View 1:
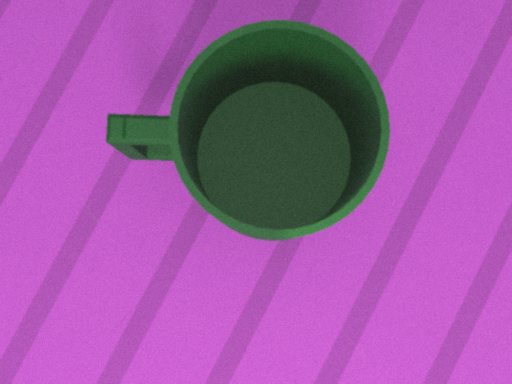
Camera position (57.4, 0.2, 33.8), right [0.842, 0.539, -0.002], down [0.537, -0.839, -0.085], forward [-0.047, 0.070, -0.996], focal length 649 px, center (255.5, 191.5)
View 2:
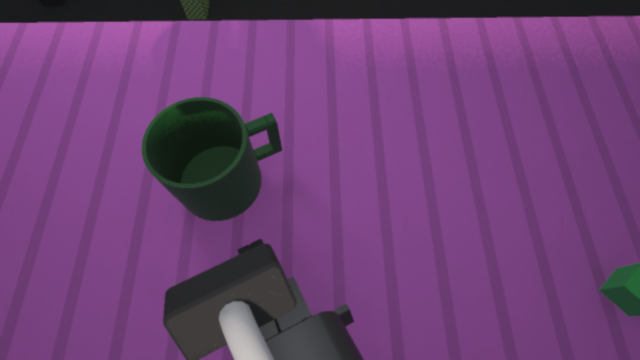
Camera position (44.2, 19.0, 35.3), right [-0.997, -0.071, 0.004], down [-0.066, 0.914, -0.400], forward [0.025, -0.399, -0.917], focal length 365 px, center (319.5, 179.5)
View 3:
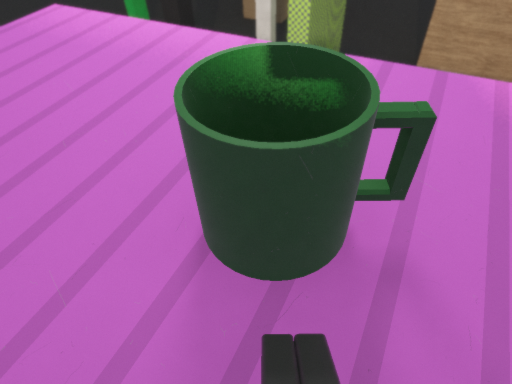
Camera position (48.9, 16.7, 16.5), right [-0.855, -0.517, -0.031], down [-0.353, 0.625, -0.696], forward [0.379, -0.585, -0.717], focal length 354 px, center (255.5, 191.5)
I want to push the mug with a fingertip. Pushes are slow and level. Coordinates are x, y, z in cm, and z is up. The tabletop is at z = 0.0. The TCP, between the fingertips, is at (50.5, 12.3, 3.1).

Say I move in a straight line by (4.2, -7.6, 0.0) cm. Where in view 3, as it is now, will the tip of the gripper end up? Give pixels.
(287, 185)

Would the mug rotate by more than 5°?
No
